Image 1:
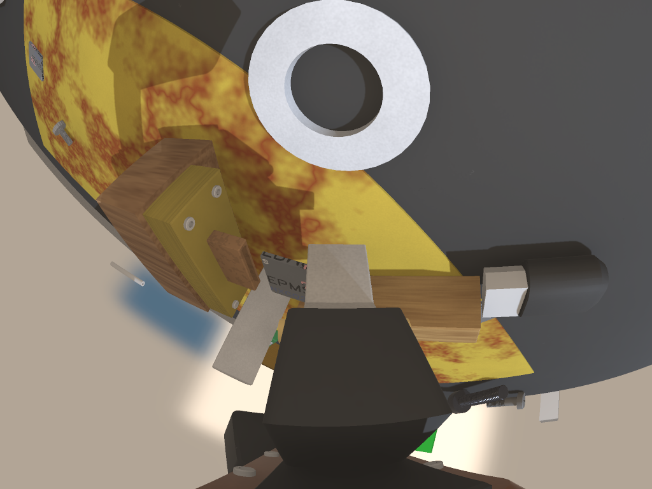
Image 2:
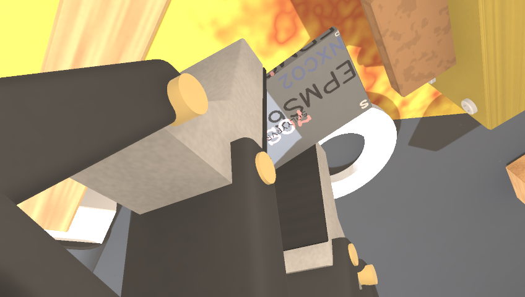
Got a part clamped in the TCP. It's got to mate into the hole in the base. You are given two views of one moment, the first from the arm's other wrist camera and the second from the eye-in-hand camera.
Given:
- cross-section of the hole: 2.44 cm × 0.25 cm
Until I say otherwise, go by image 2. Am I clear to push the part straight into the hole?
Yes. It's lined up and straight, so slide it straight in.
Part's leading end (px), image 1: [267, 273]
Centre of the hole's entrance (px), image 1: [251, 267]
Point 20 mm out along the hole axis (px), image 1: [301, 283]
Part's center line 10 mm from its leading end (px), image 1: [292, 281]
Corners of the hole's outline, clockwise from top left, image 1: [245, 244], [258, 281], [256, 286], [241, 250]
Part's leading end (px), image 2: [355, 70]
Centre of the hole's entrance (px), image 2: [382, 51]
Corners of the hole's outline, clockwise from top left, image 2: [363, 2], [369, 6], [398, 91], [392, 86]
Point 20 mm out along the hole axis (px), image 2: [305, 104]
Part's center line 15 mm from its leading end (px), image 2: [298, 108]
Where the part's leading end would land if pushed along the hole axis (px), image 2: [382, 51]
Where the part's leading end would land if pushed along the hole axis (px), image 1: [251, 267]
